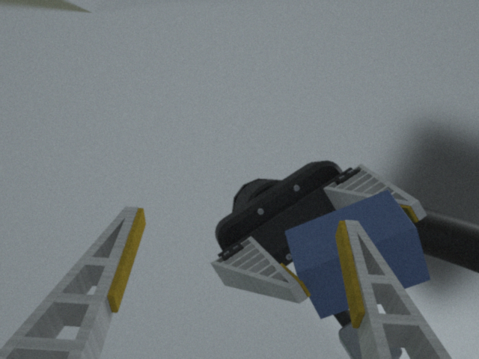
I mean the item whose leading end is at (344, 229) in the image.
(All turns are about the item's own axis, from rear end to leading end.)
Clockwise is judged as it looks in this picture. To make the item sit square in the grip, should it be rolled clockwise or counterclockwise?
counterclockwise

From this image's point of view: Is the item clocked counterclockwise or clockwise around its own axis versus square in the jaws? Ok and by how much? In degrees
clockwise, 18°
